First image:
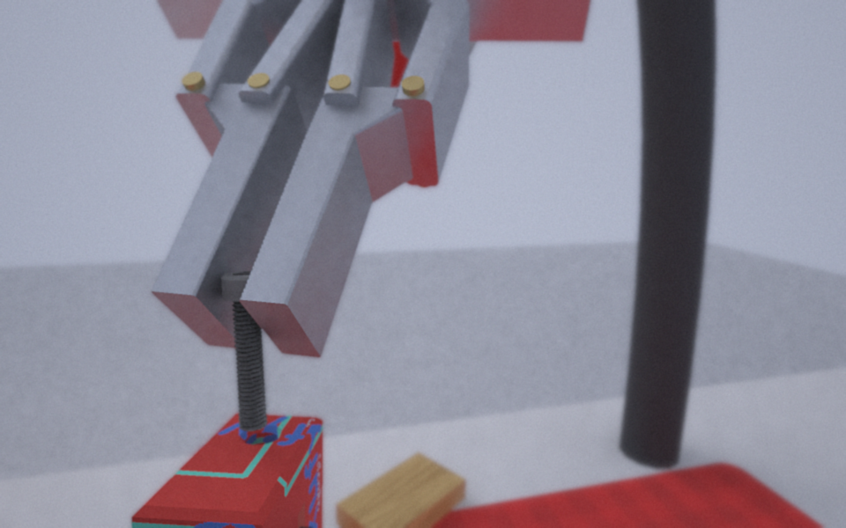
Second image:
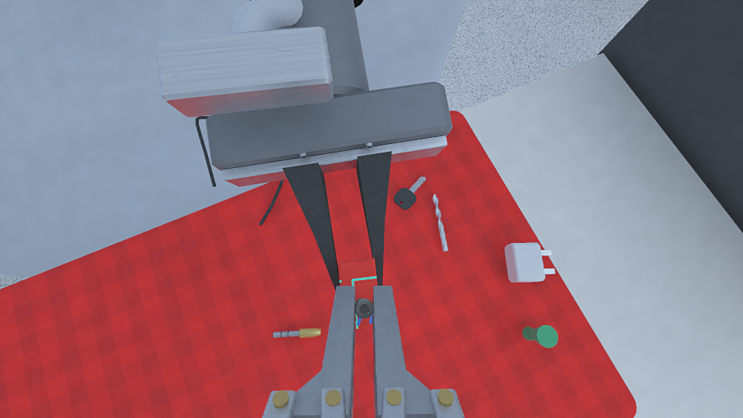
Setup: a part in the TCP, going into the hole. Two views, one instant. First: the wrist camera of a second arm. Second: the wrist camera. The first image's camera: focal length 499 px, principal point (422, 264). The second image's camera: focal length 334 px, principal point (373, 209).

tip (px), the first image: (253, 425)
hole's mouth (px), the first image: (261, 434)
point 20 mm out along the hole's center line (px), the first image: (260, 330)
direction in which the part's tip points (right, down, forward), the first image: [0.01, 0.99, 0.13]
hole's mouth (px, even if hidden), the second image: (360, 307)
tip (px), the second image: (361, 302)
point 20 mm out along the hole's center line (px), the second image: (361, 312)
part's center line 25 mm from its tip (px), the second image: (364, 308)
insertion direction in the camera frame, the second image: [-0.05, 0.18, 0.98]
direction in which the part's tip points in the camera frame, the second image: [-0.09, 0.19, 0.98]
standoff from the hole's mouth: 3.0 mm
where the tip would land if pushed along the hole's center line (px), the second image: (360, 302)
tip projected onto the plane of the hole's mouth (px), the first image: (253, 441)

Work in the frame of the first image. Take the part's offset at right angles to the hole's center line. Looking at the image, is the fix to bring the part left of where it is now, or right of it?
The fix is to bring it right.

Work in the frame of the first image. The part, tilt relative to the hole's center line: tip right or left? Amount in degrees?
right, 2 degrees

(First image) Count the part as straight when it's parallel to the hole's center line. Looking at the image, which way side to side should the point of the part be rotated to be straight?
Left

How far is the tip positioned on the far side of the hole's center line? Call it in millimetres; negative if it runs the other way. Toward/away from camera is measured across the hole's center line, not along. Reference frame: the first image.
-2.2

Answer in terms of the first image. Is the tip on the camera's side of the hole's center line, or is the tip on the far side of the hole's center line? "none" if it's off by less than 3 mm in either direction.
none
